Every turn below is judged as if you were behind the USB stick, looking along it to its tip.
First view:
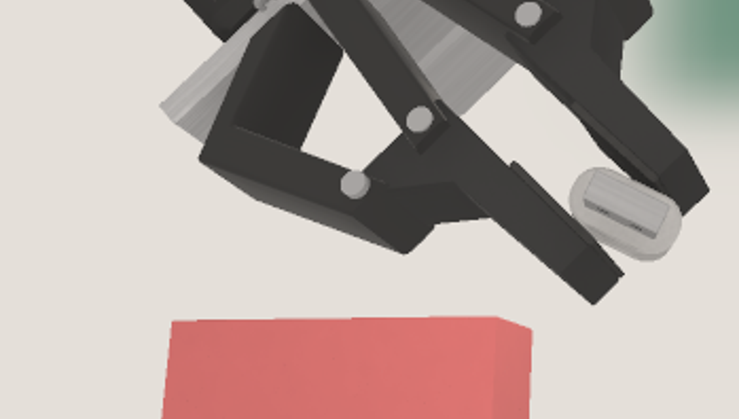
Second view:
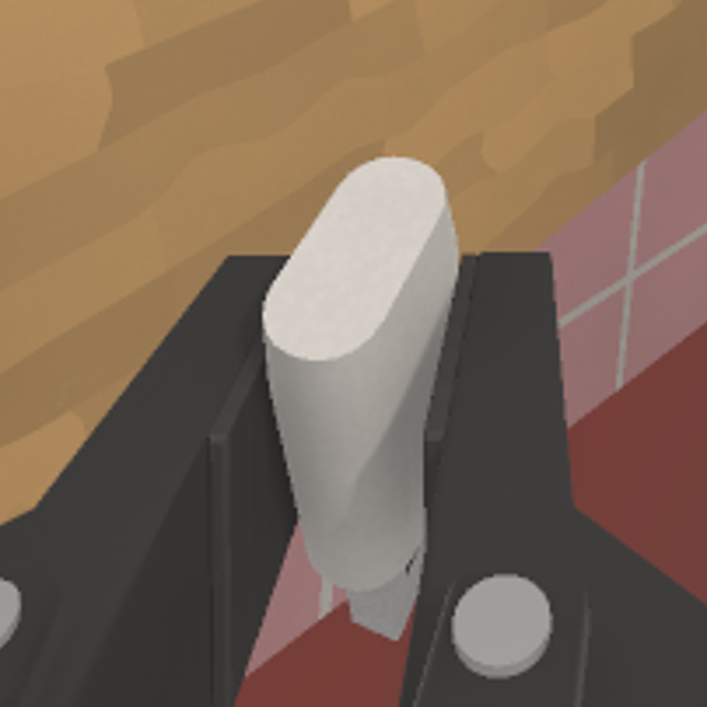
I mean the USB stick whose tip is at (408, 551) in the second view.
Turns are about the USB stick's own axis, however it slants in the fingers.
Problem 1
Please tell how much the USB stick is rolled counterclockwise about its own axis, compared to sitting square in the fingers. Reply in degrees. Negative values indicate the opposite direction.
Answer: -19.4
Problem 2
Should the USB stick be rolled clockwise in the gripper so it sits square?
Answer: no
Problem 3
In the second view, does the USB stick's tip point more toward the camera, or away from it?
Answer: away
